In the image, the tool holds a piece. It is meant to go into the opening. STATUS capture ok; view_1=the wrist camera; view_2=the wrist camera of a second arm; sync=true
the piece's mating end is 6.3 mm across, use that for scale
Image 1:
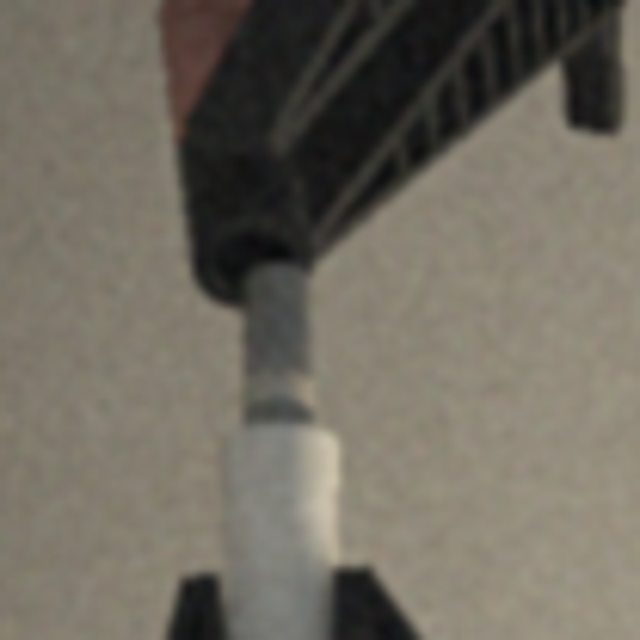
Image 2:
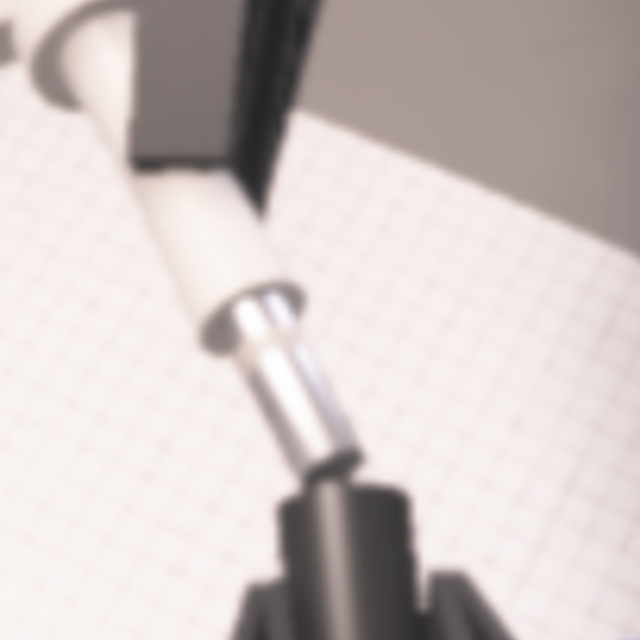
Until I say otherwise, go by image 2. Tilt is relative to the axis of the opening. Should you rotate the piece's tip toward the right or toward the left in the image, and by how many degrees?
Toward the left, 20°
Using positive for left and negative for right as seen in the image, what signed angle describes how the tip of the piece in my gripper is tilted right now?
-20°
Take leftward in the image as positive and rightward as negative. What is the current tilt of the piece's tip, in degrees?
-20°
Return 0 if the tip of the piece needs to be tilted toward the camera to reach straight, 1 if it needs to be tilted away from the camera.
1
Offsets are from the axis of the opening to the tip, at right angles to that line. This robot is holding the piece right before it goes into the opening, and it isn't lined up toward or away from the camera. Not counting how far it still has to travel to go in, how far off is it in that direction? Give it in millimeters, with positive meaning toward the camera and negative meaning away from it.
+1.9 mm
